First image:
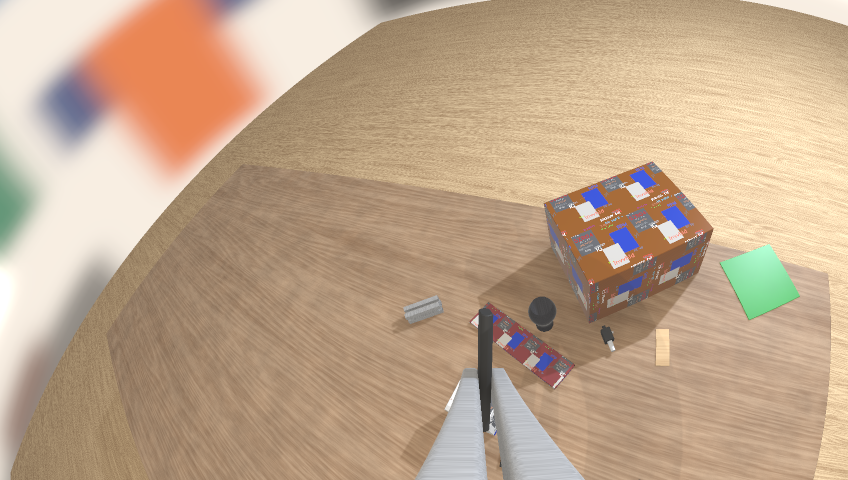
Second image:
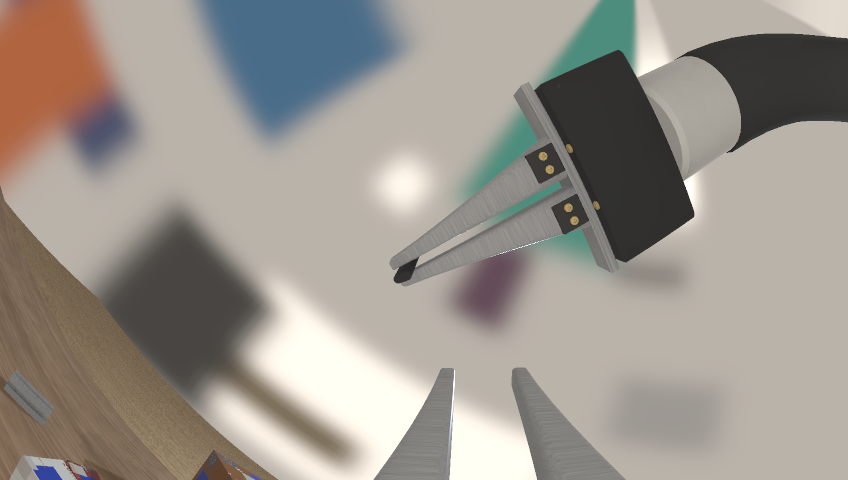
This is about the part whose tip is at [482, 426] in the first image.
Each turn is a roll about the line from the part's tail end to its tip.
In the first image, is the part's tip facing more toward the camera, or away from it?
away
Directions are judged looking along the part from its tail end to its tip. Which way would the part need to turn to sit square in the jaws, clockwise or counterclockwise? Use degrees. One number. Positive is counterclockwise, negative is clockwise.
-7
